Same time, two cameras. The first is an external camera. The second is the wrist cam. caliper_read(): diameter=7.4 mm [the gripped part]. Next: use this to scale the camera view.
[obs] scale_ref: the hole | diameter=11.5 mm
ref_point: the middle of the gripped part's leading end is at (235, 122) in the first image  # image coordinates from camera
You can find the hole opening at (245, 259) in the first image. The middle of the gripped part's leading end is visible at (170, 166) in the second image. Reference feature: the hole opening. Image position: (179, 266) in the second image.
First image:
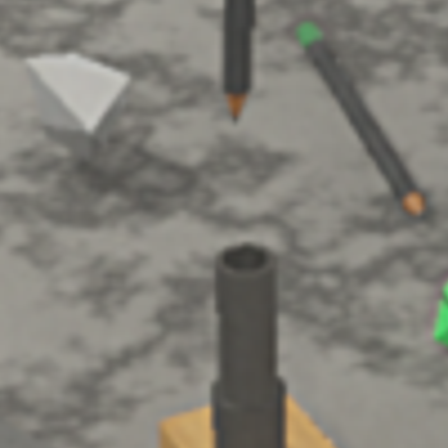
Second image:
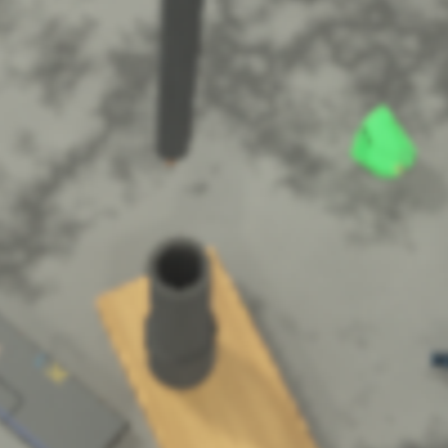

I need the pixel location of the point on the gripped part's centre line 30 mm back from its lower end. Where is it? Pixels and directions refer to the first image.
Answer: (238, 11)
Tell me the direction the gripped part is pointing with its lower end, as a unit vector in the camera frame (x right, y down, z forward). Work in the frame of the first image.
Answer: [0.02, 0.80, 0.60]
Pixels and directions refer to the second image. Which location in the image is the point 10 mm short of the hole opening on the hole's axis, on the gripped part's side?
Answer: (179, 248)
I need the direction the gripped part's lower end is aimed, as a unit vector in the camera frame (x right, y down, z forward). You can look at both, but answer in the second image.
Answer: [-0.10, 0.50, 0.86]
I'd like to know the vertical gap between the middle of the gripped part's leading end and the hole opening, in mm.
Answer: 34.2 mm
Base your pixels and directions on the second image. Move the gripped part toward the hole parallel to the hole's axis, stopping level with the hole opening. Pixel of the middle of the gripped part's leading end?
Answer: (172, 237)
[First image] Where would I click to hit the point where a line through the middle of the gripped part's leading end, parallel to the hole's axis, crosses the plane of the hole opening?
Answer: (238, 243)
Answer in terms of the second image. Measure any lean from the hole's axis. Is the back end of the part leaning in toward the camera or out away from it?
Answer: toward
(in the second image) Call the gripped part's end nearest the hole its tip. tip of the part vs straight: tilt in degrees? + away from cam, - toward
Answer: +2°
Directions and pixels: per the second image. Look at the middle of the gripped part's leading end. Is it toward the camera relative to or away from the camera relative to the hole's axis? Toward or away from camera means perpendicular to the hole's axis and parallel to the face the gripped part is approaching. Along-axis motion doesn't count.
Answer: away
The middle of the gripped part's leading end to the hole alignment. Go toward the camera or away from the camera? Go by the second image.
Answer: toward
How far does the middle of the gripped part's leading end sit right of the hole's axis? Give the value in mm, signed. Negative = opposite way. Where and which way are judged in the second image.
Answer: -1.5
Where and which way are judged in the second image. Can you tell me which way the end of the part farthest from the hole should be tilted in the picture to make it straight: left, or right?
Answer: Left
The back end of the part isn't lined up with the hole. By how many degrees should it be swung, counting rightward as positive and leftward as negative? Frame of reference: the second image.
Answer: -3°
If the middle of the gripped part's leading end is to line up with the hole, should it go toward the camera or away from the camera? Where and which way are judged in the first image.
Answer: toward
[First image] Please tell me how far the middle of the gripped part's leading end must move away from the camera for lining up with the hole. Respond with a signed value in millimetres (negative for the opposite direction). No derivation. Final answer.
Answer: -7.3
